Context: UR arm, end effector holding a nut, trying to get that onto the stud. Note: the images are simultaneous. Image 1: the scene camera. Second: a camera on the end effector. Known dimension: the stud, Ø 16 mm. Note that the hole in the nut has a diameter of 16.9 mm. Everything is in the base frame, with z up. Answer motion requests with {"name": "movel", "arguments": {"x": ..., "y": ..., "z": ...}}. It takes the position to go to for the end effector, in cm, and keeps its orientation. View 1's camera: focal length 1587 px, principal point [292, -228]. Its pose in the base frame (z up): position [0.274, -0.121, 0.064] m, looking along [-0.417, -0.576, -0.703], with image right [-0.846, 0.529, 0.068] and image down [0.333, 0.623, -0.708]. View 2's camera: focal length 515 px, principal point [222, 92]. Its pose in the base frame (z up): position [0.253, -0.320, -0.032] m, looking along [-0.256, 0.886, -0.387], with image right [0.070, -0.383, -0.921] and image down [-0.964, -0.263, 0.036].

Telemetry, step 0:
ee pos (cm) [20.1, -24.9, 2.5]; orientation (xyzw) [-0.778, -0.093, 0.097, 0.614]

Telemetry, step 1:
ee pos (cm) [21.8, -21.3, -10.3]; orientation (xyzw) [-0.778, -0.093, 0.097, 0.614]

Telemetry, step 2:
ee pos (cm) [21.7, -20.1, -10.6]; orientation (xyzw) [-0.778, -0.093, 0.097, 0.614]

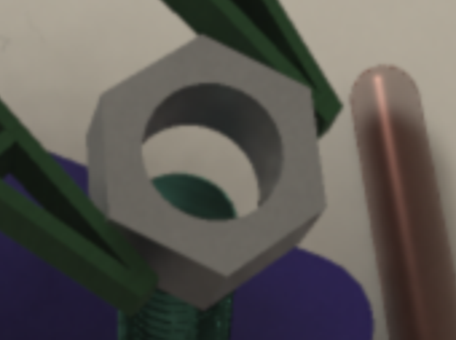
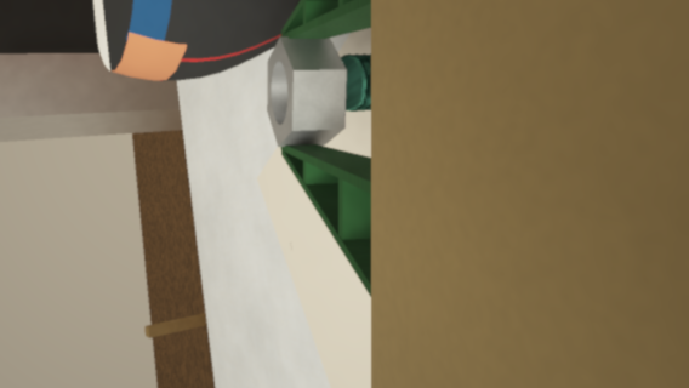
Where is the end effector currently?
[21.7, -20.1, -10.6]

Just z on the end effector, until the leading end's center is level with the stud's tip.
{"name": "movel", "arguments": {"x": 21.7, "y": -20.1, "z": -11.2}}

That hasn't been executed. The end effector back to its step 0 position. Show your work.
Now at [21.7, -20.1, -10.6]
Move by [-1.6, -4.8, 13.1]
x: 21.7 - 1.6 = 20.1
y: -20.1 - 4.8 = -24.9
z: -10.6 + 13.1 = 2.5
So: {"name": "movel", "arguments": {"x": 20.1, "y": -24.9, "z": 2.5}}

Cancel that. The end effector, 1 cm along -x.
{"name": "movel", "arguments": {"x": 20.7, "y": -20.1, "z": -10.6}}
